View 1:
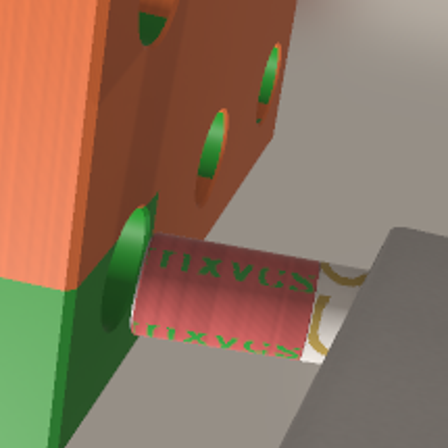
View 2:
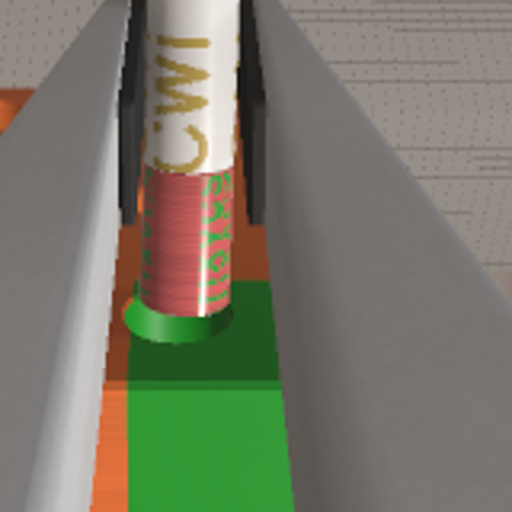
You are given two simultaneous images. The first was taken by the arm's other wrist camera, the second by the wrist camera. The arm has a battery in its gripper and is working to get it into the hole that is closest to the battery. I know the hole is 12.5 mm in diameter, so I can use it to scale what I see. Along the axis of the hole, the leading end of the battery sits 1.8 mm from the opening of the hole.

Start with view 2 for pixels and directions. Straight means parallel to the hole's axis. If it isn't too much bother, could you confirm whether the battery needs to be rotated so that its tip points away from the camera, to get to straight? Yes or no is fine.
Yes
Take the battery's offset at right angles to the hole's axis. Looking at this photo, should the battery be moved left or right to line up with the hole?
It should be moved left.
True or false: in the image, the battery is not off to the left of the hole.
True
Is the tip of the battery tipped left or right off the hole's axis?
Left
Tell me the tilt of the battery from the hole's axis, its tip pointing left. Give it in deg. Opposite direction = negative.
+2
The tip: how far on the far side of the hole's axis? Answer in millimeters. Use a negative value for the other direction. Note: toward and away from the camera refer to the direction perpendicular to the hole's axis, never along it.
-0.6
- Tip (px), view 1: (141, 282)
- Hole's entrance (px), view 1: (126, 268)
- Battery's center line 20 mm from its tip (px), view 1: (337, 315)
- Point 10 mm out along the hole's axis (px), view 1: (224, 290)
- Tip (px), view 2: (184, 301)
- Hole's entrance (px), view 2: (177, 313)
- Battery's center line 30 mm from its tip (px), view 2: (192, 50)
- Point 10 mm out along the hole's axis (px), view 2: (176, 236)
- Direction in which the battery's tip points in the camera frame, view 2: [-0.03, 0.99, 0.16]
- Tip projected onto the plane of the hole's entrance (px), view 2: (184, 315)
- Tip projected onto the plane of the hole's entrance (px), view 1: (123, 278)
